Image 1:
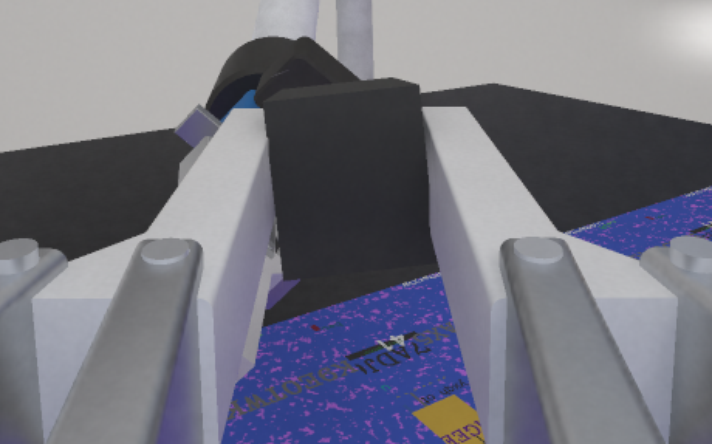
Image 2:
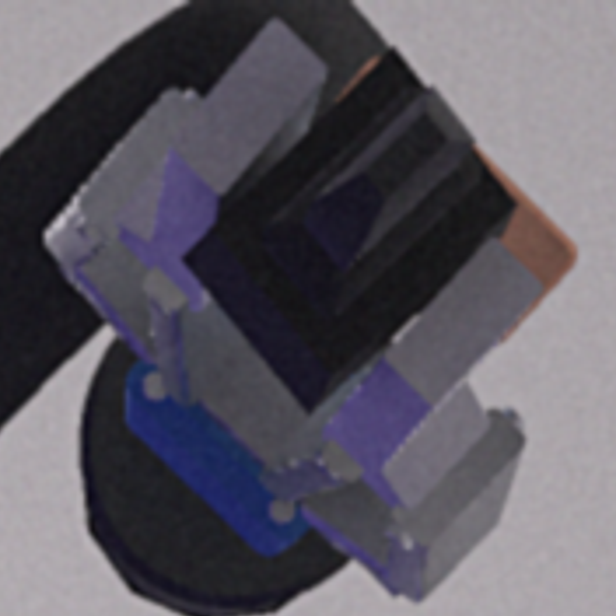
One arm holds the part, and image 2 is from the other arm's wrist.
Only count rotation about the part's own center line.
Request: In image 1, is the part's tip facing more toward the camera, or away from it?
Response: Away
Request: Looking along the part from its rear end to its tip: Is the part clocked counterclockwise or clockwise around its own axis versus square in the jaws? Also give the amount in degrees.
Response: Counterclockwise, 5°
